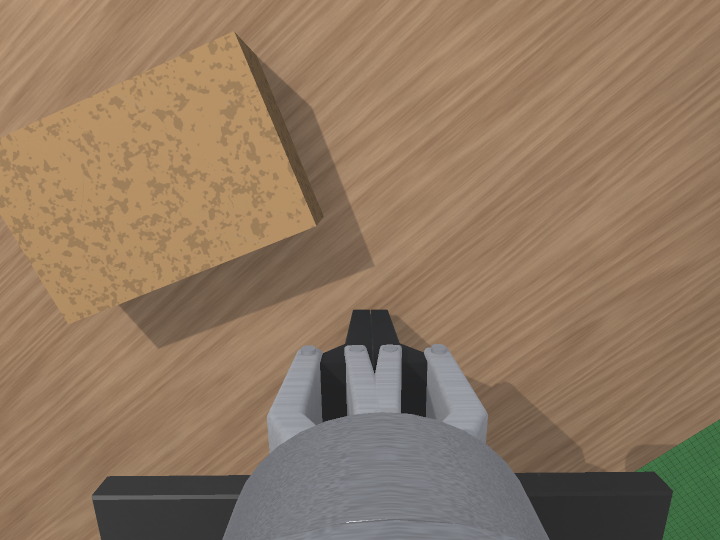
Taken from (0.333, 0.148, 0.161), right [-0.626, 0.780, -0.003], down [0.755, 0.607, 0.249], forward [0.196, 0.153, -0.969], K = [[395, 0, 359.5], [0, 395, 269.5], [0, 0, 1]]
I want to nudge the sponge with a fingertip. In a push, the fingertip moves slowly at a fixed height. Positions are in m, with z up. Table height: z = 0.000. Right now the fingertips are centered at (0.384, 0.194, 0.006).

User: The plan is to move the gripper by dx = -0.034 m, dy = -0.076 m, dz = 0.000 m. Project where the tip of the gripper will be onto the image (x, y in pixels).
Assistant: (270, 152)

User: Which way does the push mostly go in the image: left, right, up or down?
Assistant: up

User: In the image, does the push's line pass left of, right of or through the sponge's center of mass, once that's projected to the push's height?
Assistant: Right of it

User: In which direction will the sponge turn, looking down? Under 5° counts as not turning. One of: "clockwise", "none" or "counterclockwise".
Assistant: counterclockwise

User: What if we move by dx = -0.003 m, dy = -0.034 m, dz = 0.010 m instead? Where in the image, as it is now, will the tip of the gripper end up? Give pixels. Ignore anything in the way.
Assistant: (307, 289)
